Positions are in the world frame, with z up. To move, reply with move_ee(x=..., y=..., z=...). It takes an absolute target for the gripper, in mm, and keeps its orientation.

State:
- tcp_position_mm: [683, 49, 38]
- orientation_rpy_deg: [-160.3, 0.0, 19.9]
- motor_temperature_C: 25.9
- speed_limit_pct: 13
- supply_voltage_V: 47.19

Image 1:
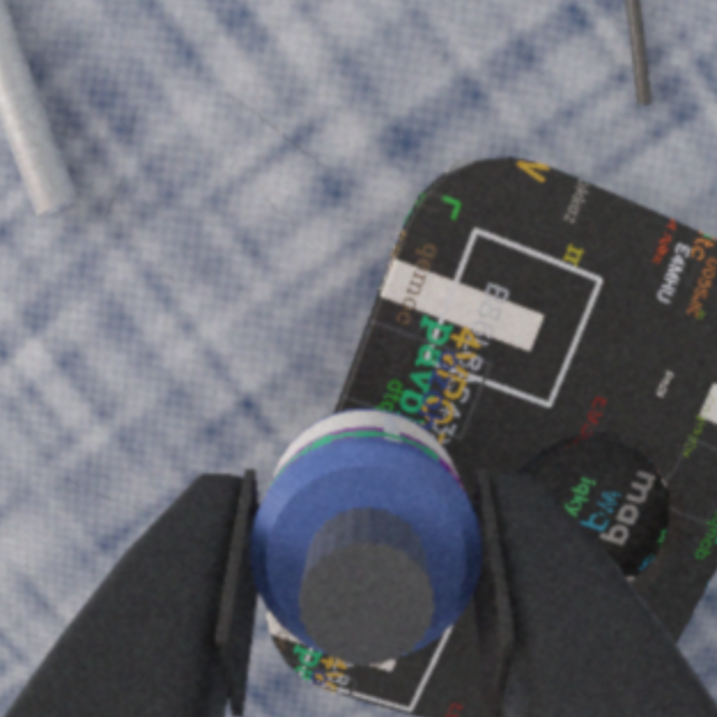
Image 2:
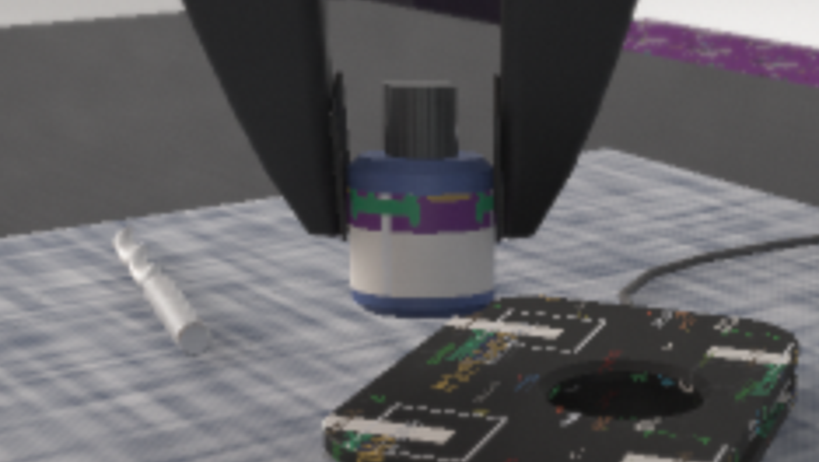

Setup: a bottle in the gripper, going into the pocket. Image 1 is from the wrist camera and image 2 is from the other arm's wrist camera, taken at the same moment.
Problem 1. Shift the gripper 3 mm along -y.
move_ee(x=683, y=46, z=38)
